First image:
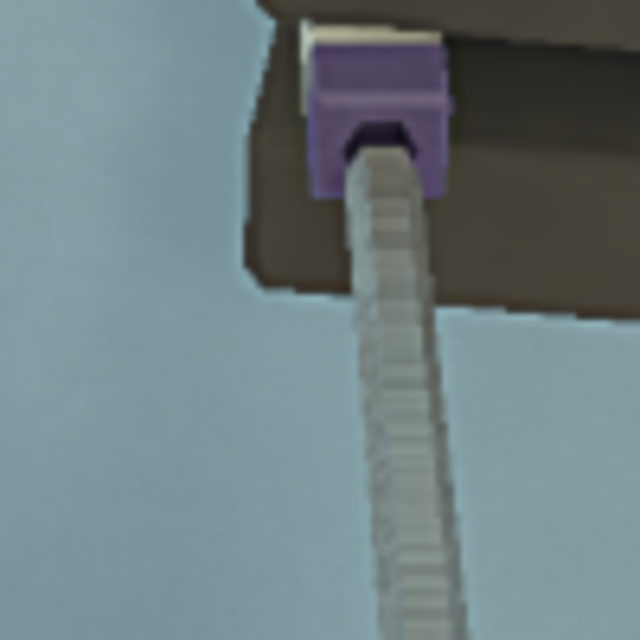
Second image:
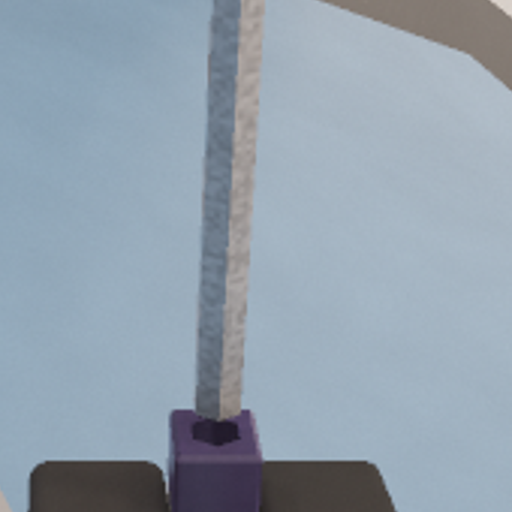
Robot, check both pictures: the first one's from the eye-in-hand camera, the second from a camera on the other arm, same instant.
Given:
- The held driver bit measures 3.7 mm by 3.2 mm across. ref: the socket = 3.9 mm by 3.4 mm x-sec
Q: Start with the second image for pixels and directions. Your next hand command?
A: It's lined up and straight, so guide it straight in.
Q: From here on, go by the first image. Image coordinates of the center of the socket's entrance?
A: [380, 151]
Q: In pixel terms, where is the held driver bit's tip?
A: [381, 170]
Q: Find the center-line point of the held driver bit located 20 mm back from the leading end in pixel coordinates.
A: [404, 414]
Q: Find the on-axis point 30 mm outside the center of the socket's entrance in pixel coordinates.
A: [414, 529]
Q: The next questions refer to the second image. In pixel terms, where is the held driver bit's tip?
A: [216, 409]
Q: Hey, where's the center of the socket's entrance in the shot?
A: [215, 431]
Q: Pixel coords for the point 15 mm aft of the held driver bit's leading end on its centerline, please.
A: [226, 220]
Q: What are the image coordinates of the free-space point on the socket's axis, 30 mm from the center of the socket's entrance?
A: [236, 33]
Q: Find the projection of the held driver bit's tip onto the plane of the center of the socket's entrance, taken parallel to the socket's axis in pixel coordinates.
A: [215, 431]
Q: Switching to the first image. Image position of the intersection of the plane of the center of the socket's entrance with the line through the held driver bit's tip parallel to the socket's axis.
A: [380, 151]
